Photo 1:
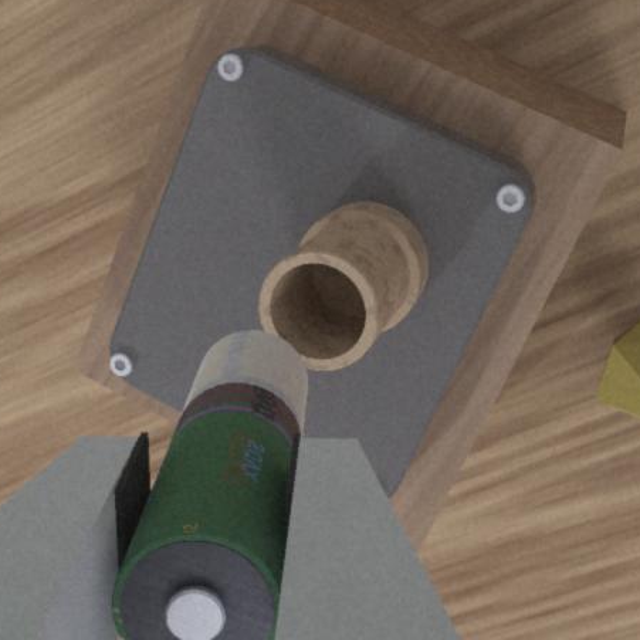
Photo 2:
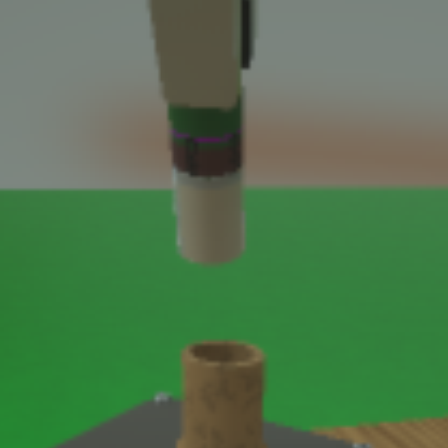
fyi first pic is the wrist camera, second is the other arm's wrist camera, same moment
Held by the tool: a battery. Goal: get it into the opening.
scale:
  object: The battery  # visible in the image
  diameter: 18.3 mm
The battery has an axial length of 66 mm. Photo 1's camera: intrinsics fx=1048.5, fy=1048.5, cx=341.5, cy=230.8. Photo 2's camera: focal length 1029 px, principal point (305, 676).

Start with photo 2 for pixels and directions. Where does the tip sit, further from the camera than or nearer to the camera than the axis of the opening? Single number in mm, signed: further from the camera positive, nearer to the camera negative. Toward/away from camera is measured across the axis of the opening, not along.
3.5
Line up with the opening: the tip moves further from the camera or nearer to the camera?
Nearer
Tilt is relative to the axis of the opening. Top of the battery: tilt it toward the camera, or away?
Away
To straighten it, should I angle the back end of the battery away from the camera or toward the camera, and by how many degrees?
Away from the camera, 14.7 degrees
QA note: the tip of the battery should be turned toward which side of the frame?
Left
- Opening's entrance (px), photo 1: (317, 311)
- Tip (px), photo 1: (253, 381)
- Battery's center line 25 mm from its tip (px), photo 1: (237, 446)
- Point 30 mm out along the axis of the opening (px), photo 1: (263, 364)
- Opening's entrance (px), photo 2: (223, 352)
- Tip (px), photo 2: (211, 248)
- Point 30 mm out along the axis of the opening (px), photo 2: (225, 241)
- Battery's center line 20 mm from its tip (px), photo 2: (208, 174)
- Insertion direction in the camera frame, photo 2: [-0.06, 0.82, 0.57]
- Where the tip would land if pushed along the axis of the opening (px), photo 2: (210, 348)
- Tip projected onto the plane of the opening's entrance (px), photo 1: (302, 332)
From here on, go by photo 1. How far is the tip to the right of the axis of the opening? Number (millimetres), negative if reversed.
-2.9
